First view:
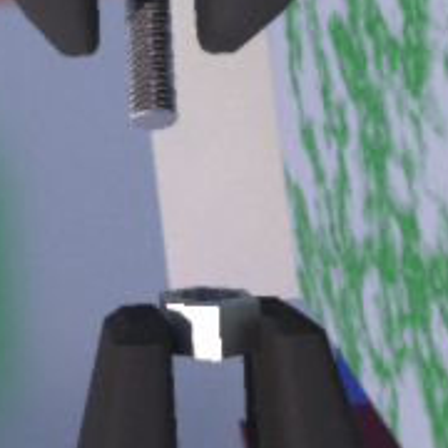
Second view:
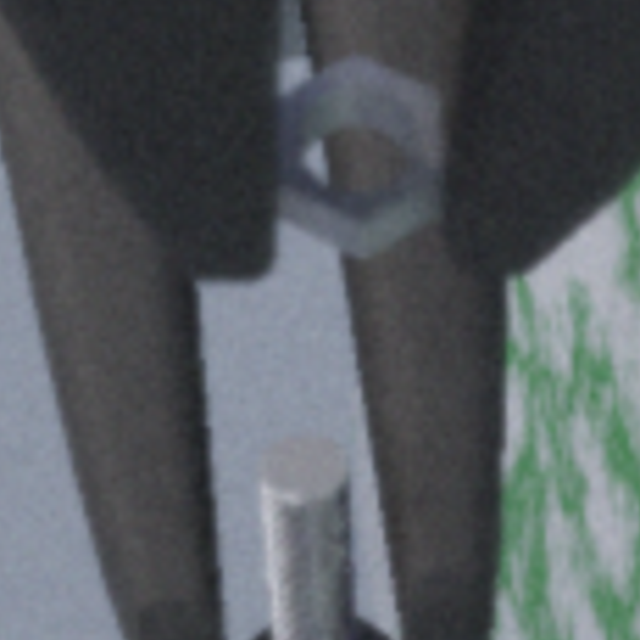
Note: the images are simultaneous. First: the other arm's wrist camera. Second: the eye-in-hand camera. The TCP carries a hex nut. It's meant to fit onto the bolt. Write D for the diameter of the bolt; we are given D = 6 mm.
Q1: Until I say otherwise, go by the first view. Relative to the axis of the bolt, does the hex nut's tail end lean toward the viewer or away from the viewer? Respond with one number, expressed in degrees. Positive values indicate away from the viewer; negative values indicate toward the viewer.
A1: 23.0
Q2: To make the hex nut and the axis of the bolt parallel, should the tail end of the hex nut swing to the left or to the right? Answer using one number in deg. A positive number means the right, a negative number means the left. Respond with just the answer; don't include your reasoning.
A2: 2.6
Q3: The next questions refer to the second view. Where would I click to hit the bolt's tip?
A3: (304, 465)
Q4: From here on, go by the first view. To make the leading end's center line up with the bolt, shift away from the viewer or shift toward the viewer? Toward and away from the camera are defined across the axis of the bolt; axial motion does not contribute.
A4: away
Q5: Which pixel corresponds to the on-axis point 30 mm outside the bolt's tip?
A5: (167, 395)
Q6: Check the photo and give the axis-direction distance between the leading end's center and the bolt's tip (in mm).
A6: 21
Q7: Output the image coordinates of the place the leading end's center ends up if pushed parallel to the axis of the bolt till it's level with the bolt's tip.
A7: (194, 109)
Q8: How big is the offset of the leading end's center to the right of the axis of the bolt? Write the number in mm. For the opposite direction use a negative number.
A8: 5
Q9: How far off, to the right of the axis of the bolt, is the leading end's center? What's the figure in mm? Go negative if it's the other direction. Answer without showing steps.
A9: 5
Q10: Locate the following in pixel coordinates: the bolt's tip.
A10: (153, 121)
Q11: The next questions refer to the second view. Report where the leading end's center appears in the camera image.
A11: (357, 176)
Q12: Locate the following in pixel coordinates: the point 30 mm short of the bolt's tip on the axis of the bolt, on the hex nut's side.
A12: (278, 100)
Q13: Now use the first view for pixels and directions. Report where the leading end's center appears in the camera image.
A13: (208, 294)
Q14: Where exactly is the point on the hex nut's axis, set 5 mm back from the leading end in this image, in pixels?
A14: (209, 345)
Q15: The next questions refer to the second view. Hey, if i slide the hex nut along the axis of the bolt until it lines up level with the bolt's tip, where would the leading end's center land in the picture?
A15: (368, 419)
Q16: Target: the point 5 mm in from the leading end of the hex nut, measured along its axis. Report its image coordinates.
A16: (358, 138)
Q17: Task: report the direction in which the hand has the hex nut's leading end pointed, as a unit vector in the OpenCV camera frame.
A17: [0.01, 0.49, 0.87]
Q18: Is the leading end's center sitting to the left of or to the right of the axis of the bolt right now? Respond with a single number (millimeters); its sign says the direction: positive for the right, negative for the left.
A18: 4
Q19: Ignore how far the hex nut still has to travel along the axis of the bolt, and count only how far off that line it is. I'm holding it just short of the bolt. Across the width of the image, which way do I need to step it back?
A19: To the left.
